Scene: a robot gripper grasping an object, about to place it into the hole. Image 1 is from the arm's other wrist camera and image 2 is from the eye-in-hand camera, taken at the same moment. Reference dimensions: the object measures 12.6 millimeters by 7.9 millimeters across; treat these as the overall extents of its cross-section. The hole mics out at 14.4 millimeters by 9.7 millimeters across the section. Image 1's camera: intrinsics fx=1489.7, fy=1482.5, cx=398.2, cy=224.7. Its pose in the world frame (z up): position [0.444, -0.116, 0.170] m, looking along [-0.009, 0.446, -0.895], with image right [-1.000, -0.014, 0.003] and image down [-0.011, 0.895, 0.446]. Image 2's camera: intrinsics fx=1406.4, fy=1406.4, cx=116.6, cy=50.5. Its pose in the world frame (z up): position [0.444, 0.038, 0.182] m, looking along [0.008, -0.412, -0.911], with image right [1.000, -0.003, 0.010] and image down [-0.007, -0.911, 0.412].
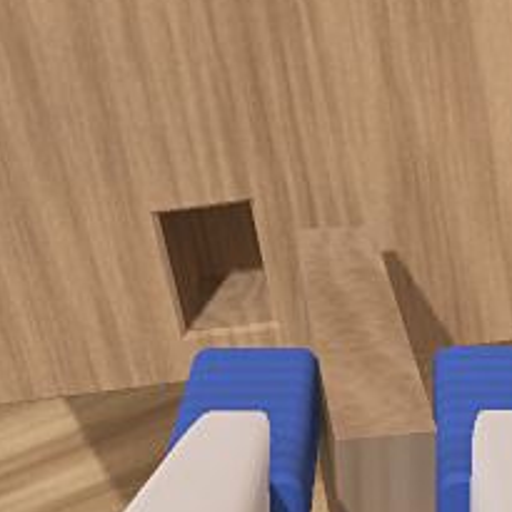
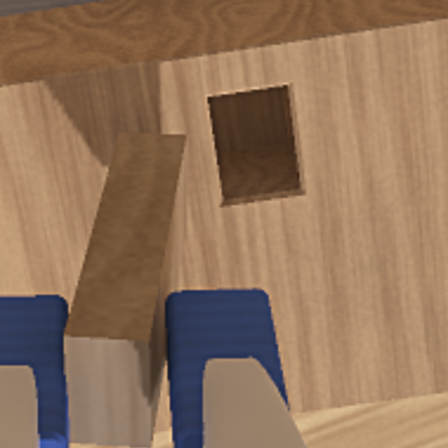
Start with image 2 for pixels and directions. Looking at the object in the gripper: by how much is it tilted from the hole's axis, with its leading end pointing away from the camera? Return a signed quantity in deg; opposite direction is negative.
-1

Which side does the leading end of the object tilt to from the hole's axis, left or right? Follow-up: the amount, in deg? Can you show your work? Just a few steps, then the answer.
Leading end at (153, 180)
30 mm back along its center line: (119, 338)
If it were straight, that would be at (163, 332)
The difference has a component of 44.7 px left
At about 10.18 px/mm, that's 44.7 / 10.18 = 4.4 mm
Its rear end leans asin(4.4 / 30) = 8° that way, so its leading end points right
So: 8° right

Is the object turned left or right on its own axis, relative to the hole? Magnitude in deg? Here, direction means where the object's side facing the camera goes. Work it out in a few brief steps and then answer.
Across its leading end, its midline runs from (120, 178) to (187, 182)
Matched to the hole, that would run from (120, 182) to (186, 178)
So it's rolled about 8° right
So: 8° right
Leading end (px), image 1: (334, 283)
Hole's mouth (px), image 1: (217, 271)
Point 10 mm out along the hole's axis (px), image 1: (206, 318)
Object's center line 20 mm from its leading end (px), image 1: (358, 384)
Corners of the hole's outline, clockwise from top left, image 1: (157, 216), (249, 203), (275, 323), (186, 335)
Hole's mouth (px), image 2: (255, 145)
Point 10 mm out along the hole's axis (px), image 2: (263, 187)
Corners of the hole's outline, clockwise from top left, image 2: (207, 99), (288, 86), (301, 191), (223, 202)
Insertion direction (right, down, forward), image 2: [-0.01, -0.41, 0.91]
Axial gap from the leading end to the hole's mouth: 5.4 mm
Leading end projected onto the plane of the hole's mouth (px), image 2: (152, 158)
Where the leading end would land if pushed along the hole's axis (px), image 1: (336, 258)
